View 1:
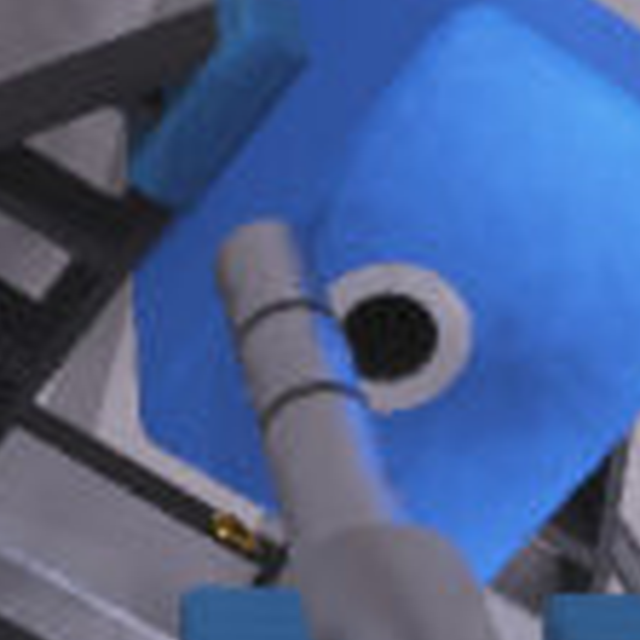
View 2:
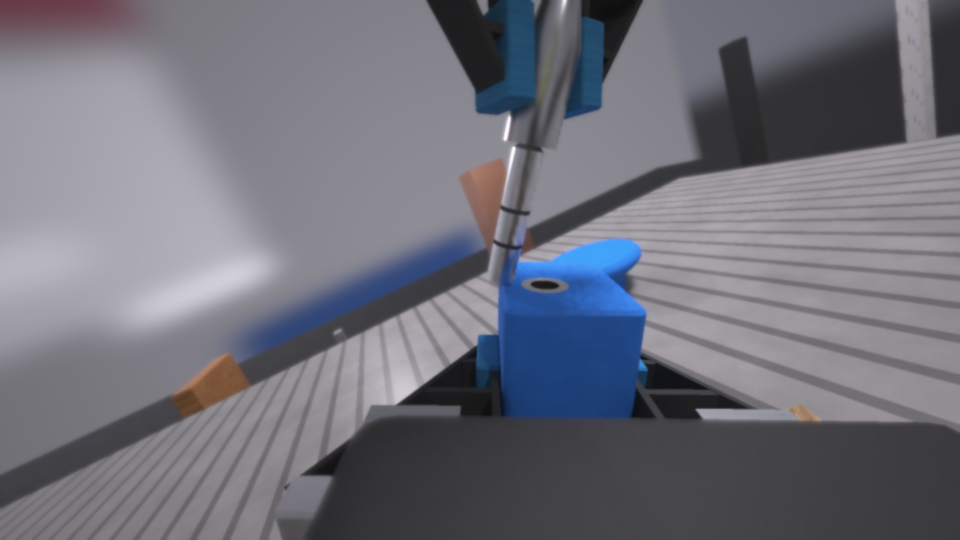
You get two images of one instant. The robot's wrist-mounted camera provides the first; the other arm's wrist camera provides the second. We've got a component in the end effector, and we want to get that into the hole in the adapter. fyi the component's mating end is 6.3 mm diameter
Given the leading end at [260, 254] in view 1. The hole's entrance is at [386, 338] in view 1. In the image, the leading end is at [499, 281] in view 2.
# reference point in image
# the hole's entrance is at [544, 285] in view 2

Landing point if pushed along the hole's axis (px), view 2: [499, 284]
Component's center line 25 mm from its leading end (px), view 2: [524, 170]
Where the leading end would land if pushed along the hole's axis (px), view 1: [259, 250]
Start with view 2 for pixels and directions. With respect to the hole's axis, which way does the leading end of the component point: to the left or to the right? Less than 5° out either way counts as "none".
Left
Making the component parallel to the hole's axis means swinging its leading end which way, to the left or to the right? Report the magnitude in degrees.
11° right
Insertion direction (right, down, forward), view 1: [0.03, -0.41, 0.91]
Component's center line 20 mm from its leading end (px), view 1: [328, 467]
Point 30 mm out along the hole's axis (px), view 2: [552, 145]
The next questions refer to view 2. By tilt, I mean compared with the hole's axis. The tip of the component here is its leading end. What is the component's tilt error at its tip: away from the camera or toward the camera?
The tip is off by 4° away from the camera.
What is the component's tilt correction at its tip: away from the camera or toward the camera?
The tip needs 4° toward the camera.
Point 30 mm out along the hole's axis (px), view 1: [472, 619]
